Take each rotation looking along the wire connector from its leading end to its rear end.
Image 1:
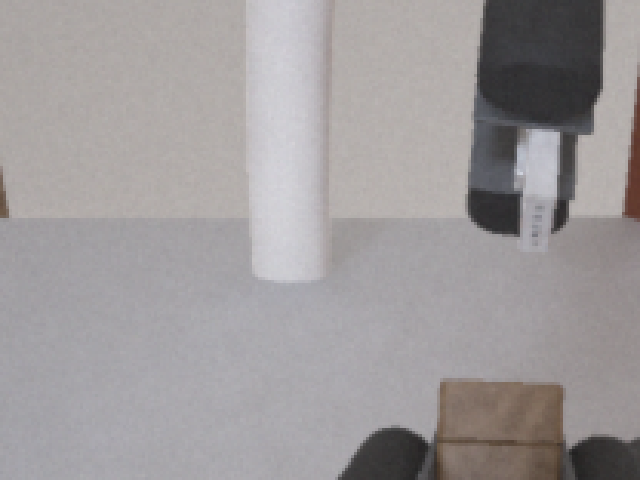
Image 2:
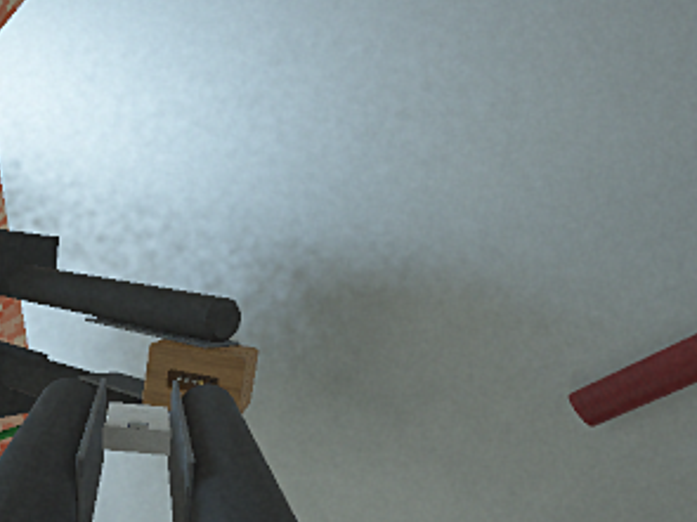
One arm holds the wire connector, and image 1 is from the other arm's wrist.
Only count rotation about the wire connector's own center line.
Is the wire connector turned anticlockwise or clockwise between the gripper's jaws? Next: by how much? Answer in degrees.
Anticlockwise, 2 deg
